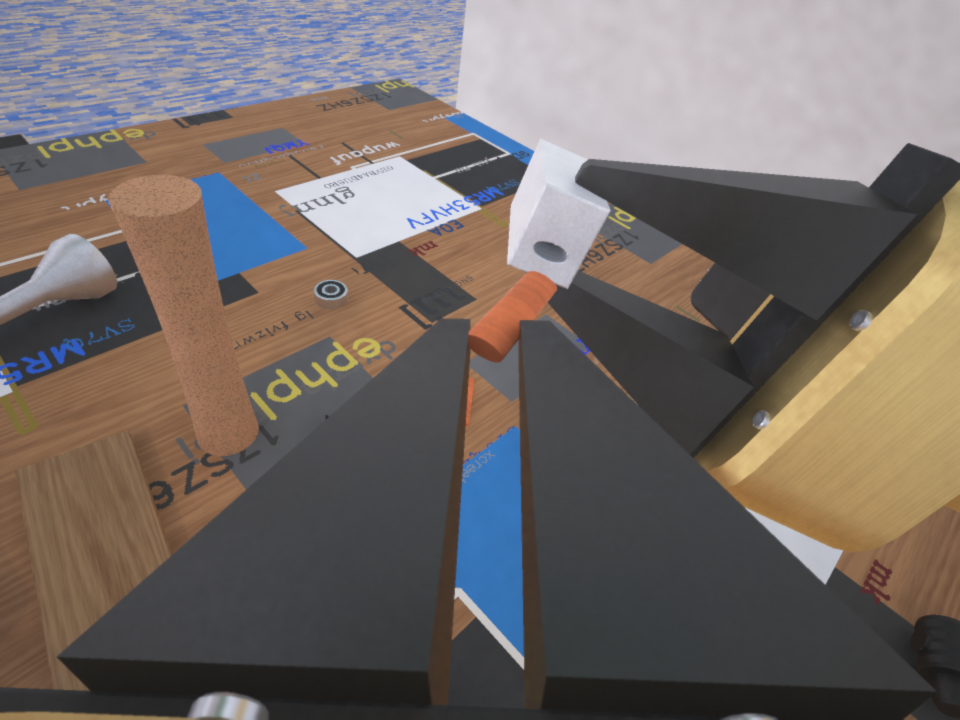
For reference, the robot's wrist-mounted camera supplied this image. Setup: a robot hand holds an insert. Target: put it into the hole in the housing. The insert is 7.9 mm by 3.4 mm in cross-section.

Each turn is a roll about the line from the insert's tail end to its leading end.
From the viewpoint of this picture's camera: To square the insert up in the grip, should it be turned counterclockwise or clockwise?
Counterclockwise
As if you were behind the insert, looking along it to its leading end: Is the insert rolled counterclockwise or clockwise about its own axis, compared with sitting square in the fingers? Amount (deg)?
24° clockwise
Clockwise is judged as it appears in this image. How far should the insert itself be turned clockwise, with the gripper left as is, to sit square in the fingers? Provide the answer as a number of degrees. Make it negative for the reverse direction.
-24
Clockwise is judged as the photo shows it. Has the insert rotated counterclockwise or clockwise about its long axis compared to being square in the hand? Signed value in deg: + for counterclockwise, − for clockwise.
-24
